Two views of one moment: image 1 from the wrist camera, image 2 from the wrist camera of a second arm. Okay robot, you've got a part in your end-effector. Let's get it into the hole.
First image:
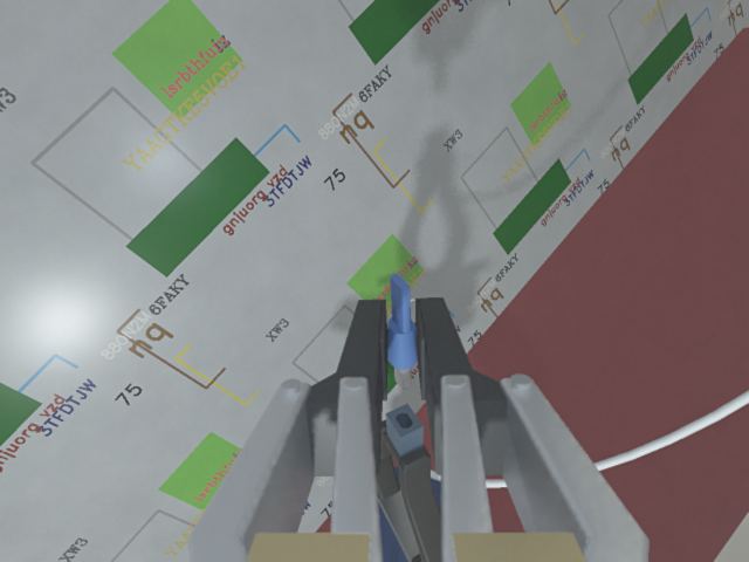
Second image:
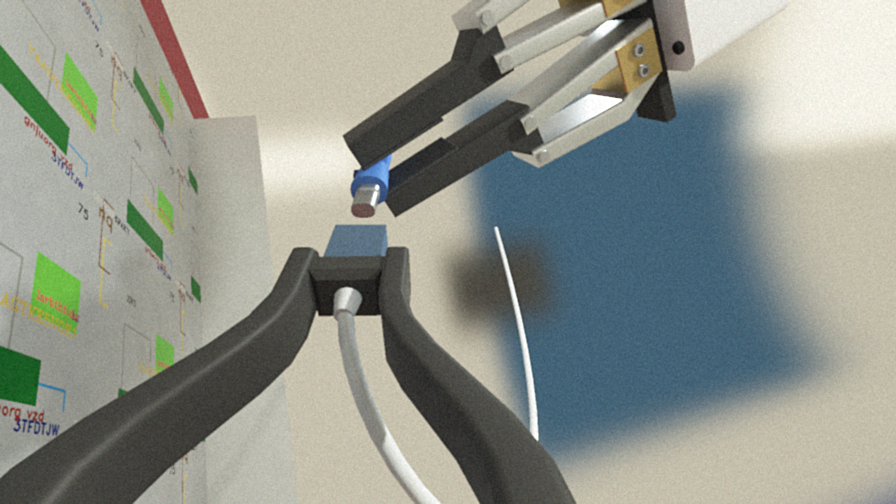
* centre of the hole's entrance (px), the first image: [404, 419]
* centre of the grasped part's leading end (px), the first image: [403, 381]
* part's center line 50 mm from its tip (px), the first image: [400, 286]
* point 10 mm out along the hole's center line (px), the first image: [403, 405]
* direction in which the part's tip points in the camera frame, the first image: [0.06, 0.80, 0.60]
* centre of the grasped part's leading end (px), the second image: [362, 210]
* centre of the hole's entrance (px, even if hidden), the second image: [362, 242]
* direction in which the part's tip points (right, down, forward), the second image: [0.02, 0.56, -0.83]
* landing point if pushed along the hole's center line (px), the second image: [352, 247]
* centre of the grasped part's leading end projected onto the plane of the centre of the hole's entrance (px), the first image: [403, 412]
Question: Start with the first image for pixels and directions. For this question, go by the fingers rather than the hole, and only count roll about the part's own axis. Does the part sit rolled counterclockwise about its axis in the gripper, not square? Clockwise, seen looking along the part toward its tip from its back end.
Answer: yes
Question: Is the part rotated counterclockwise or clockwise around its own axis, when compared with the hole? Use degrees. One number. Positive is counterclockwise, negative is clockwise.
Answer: 0
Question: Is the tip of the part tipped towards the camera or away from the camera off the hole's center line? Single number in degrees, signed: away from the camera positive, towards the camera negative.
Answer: 0
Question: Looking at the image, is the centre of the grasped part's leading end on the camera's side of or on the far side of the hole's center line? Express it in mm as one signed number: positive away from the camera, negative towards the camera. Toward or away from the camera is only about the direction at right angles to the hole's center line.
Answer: 3.6
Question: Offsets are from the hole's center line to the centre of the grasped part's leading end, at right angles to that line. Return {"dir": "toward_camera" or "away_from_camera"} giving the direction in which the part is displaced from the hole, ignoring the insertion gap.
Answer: {"dir": "away_from_camera"}
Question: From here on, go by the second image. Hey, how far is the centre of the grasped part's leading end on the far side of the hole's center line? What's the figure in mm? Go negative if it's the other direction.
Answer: 2.6
